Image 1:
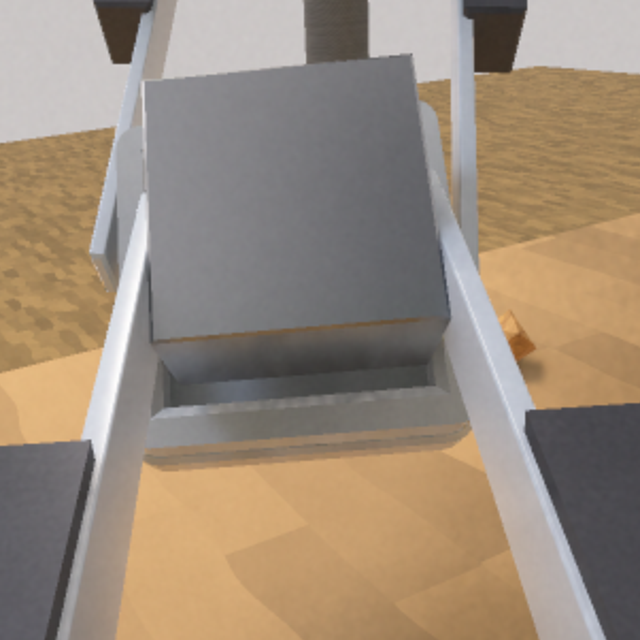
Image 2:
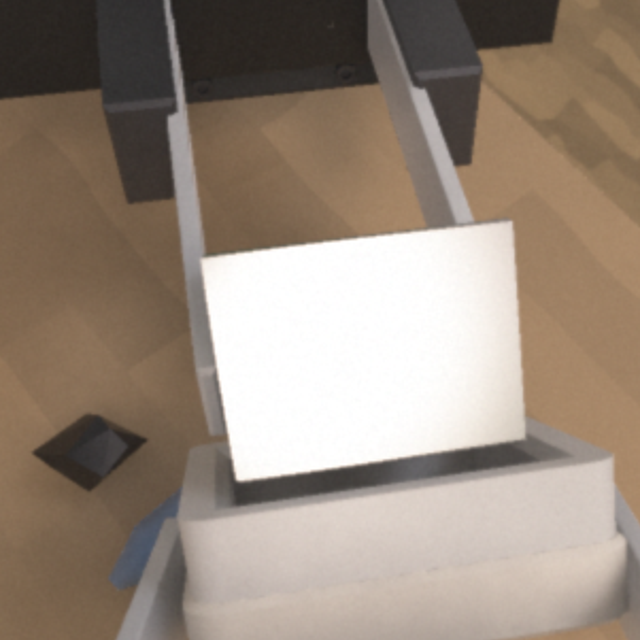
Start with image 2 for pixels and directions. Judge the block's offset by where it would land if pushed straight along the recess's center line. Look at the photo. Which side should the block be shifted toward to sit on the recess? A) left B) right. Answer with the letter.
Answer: B
